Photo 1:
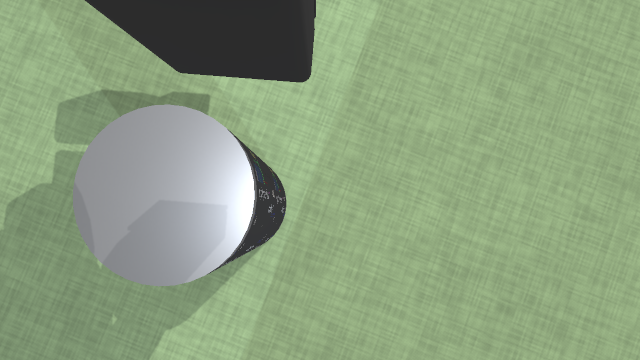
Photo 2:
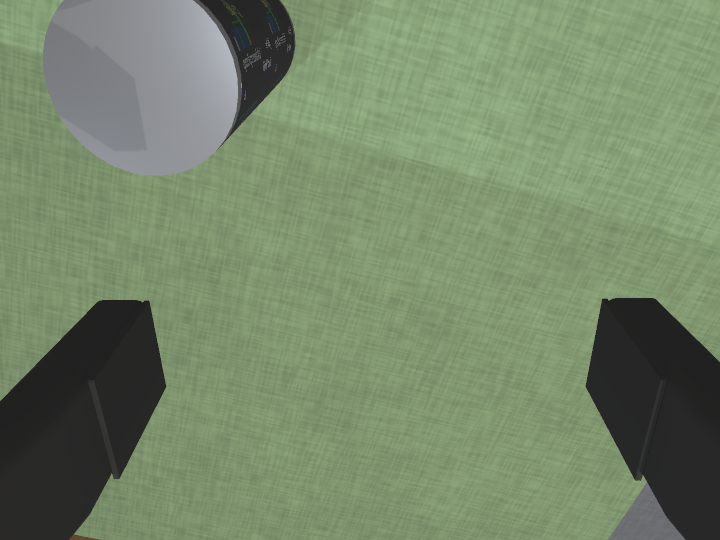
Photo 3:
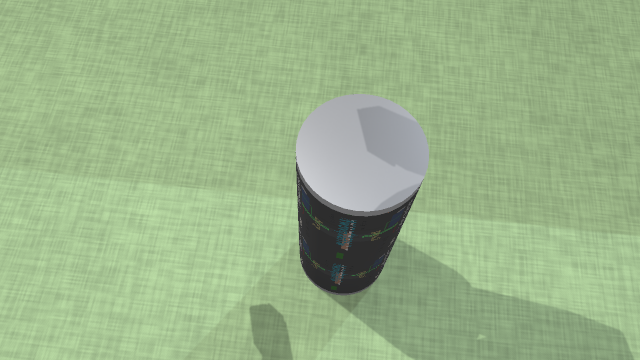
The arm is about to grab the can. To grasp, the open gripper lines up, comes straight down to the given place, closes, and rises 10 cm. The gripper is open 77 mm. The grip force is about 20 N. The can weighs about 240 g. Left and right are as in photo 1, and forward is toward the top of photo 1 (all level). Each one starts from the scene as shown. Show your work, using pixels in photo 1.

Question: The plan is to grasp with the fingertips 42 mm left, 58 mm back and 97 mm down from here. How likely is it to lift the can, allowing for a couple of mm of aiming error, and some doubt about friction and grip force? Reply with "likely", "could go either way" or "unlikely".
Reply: Open fingertips: [159, 308] and [183, 76]
Their height above the table: 115 mm
Way in: clear.
The fingers overlap it by 19 mm from their tips.
Width at the pads: 52 mm
Once gripped, the pads press on it head-on.
Weight: about 240 g
Center of mass: [214, 200], 4 mm horizontally from the middle of where it's gripped
The pads can hold that.
Answer: likely

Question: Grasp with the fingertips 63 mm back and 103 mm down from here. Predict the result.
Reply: Open fingertips: [291, 318] and [309, 93]
Their height above the table: 109 mm
Way in: clear.
Between the pads: nothing. They close 3 mm to the side of it.
Answer: The fingers miss it, and close on air.

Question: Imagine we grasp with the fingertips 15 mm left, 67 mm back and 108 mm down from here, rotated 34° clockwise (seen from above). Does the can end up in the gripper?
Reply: Open fingertips: [189, 304] and [328, 133]
Their height above the table: 105 mm
Way in: clear.
The fingers overlap it by 29 mm from their tips.
They meet a corner or a slope.
That's too steep for friction to hold.
Answer: No.

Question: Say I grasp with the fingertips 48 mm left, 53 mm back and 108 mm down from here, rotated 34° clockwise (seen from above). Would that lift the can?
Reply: Open fingertips: [95, 261] and [235, 91]
Their height above the table: 105 mm
Way in: clear.
The fingers overlap it by 29 mm from their tips.
Width at the pads: 52 mm
Once gripped, the pads press on it about 5° from head-on.
Weight: about 240 g
Center of mass: [214, 200], 12 mm horizontally from the middle of where it's gripped
The pads can hold that.
Answer: Yes.

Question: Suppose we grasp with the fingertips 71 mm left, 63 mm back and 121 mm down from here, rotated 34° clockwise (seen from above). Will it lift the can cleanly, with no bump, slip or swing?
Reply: Open fingertips: [49, 284] and [181, 125]
Their height above the table: 91 mm
Way in: a finger hits the can at [165, 116].
Answer: No.
